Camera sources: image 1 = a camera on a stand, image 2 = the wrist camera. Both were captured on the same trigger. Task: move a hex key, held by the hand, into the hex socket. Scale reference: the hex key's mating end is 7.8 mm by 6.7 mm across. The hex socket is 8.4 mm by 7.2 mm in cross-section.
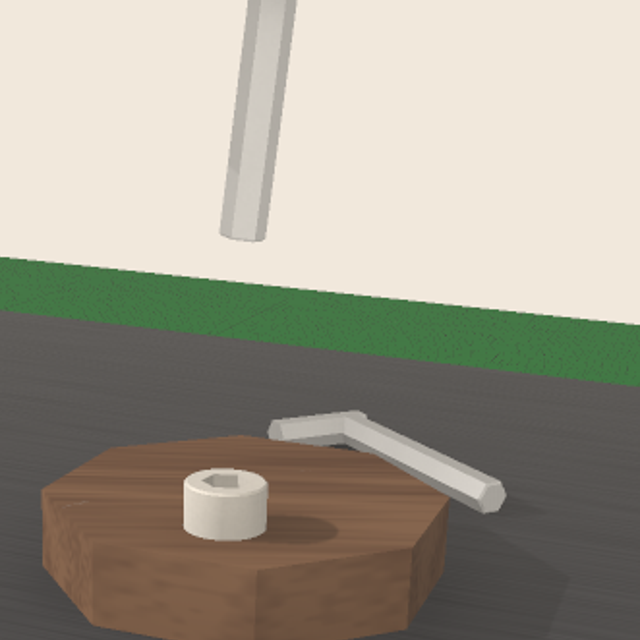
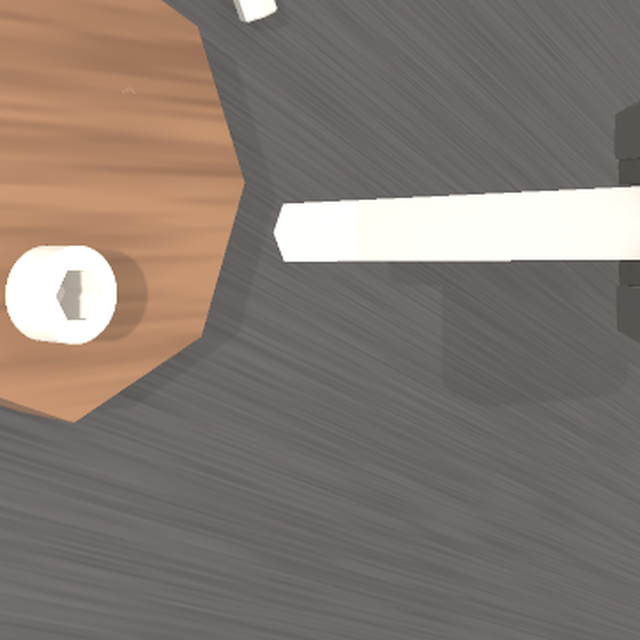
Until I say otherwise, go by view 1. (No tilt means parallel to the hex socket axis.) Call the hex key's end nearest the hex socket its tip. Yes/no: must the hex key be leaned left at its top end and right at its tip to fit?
yes

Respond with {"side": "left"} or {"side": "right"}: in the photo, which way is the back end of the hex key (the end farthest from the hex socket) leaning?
{"side": "right"}

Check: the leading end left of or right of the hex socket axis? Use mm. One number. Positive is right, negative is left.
1

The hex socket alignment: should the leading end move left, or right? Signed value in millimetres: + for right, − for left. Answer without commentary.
-1

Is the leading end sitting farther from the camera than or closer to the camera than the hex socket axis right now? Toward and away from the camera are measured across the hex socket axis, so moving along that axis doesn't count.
Farther

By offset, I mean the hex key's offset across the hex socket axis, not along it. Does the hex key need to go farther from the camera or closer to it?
Closer to the camera, by 9 mm.

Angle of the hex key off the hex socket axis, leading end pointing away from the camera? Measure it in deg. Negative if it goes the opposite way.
-1

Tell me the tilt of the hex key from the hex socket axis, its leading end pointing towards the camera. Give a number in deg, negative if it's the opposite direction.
1
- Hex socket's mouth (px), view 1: (226, 480)
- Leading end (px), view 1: (242, 238)
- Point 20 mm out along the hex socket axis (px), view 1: (229, 366)
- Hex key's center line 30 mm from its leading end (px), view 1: (265, 53)
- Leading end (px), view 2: (290, 232)
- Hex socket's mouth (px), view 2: (79, 294)
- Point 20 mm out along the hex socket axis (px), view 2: (171, 299)
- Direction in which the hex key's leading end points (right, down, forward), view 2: [-0.77, 0.03, 0.63]
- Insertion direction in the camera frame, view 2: [-0.71, 0.02, 0.70]
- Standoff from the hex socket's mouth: 40 mm
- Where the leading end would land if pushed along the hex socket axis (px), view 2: (88, 235)
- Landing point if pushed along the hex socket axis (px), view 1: (234, 465)
